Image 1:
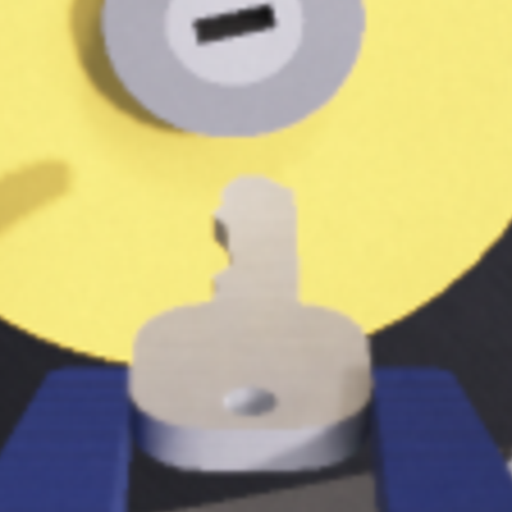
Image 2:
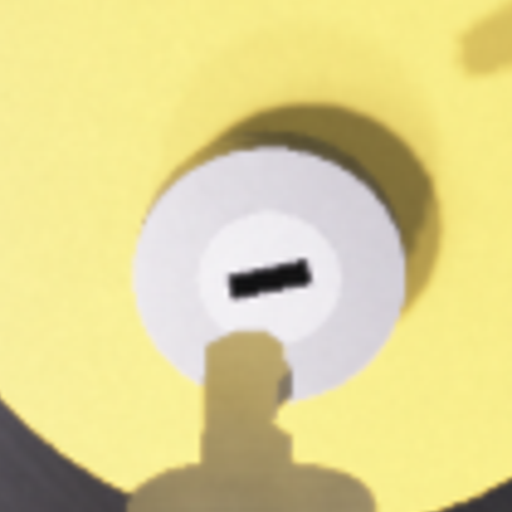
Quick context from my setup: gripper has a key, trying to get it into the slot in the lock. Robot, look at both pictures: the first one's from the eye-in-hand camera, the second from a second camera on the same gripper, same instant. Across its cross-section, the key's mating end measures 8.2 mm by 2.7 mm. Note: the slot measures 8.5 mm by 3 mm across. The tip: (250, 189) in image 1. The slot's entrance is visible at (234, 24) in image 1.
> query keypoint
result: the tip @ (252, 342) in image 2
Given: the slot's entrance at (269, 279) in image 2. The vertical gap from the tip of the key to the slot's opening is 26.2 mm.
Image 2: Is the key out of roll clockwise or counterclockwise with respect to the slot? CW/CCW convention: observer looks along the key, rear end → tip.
Clockwise

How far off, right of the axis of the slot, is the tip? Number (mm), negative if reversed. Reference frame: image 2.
-1.3

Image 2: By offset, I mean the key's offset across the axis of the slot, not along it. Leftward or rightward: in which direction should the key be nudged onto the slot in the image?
Rightward

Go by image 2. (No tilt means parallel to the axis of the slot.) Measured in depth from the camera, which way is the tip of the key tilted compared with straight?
Toward the camera

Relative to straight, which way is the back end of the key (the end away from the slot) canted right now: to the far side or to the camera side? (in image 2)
Far side

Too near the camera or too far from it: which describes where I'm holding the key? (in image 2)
Too near the camera.

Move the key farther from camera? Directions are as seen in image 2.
Yes
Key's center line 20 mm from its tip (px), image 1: (250, 297)
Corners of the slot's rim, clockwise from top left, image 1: (191, 20), (271, 2), (277, 27), (198, 45)
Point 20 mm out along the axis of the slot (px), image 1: (238, 117)
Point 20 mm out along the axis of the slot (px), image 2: (265, 358)
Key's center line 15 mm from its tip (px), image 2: (252, 426)
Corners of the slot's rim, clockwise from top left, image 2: (224, 274), (307, 257), (314, 284), (231, 301)
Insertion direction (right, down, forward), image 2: [0.02, -0.43, 0.90]
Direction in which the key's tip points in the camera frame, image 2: [0.00, -0.49, 0.87]
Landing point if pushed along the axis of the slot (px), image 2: (258, 239)
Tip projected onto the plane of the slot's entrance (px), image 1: (244, 60)
